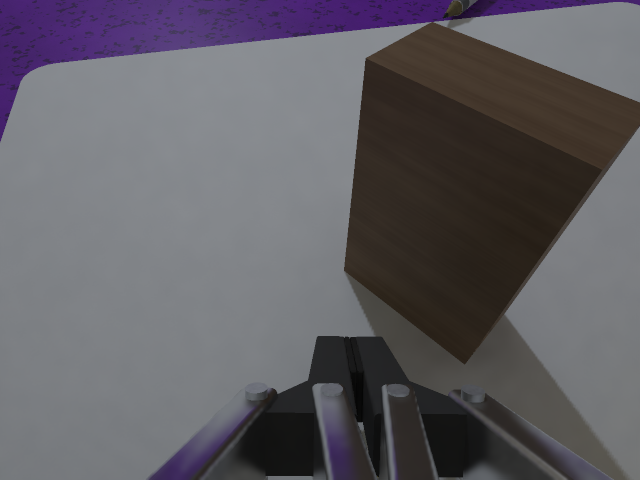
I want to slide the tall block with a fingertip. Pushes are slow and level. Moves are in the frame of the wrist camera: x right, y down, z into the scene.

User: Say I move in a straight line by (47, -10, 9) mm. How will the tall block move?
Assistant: It slides, and turns counterclockwise by about 30° (seen from above).
